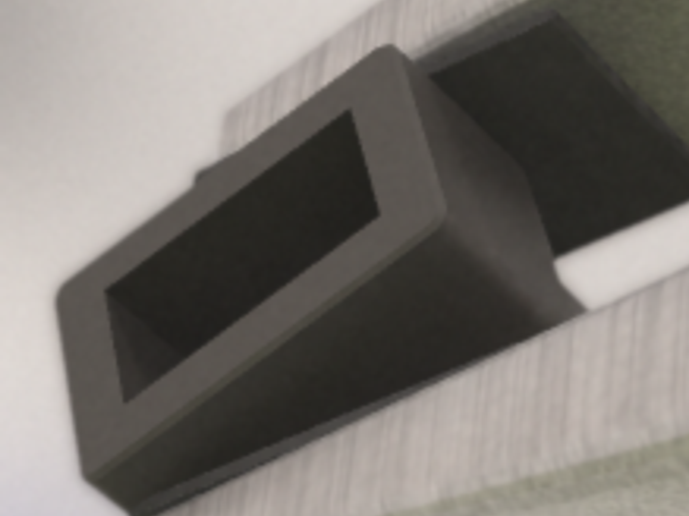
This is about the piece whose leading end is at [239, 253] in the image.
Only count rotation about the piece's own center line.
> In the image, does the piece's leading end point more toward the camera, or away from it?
toward
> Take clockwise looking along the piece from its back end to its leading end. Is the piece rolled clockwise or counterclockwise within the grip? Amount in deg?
19.5 deg clockwise
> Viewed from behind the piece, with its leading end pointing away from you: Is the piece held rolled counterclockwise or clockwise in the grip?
clockwise
